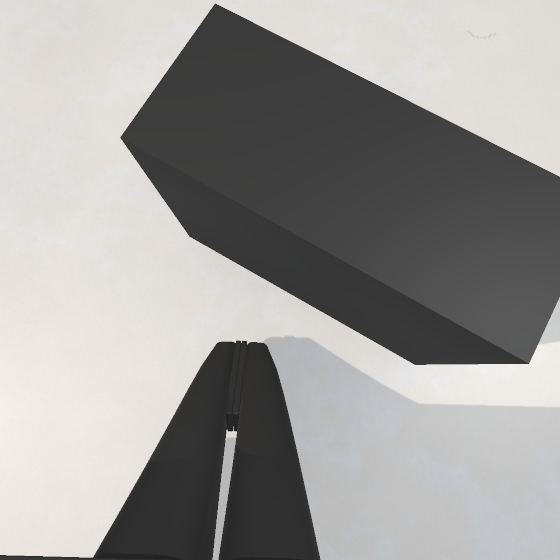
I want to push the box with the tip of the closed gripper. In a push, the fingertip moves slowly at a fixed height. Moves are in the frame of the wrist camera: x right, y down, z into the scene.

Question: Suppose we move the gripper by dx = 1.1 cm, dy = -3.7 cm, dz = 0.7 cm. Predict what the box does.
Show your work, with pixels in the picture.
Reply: The push goes from [242, 349] to [283, 209].
In the picture, it goes mostly up.
The center of mass is at [336, 223]. Projected to the push's height, it's at [328, 244].
The push's line passes left of the center of mass.
Pushing up, left of the center of mass, turns it clockwise.
Answer: It slides, and turns clockwise by about 25° (seen from above).
